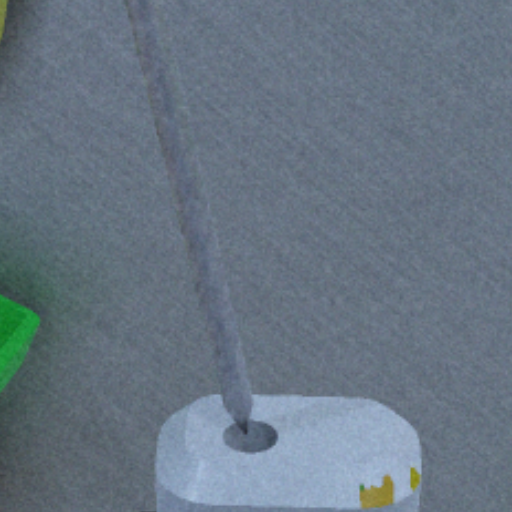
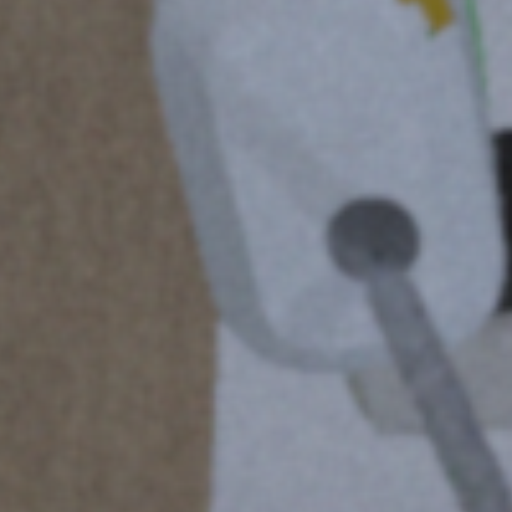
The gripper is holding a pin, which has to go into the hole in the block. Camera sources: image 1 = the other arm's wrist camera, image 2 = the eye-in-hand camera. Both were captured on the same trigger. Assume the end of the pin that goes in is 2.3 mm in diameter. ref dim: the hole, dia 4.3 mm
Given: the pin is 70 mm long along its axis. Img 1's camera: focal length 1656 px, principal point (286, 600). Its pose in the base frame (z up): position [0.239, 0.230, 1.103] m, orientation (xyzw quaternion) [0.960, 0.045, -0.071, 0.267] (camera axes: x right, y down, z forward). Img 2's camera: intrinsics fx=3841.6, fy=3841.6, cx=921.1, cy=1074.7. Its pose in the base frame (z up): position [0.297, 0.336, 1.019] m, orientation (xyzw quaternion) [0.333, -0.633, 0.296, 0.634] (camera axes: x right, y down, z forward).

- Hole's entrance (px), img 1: (250, 436)
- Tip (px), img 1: (245, 433)
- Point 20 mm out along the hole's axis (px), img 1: (251, 203)
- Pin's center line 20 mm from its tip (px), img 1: (198, 233)
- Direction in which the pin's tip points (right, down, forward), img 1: [0.14, 0.60, 0.79]
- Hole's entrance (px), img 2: (373, 240)
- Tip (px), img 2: (371, 250)
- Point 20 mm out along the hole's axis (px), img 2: (382, 446)
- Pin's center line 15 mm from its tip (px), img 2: (455, 433)
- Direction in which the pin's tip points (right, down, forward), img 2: [-0.34, -0.67, 0.66]
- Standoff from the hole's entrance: 0 mm
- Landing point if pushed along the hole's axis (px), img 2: (371, 248)
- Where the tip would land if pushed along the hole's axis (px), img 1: (245, 435)
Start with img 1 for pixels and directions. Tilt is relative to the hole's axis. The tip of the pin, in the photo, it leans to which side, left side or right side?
right
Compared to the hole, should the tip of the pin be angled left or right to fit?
Left.
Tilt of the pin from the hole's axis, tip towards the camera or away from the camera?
Away
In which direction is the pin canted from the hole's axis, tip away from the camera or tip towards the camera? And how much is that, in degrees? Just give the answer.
11° away
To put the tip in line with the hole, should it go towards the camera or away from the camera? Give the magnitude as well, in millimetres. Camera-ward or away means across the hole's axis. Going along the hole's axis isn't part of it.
0 mm
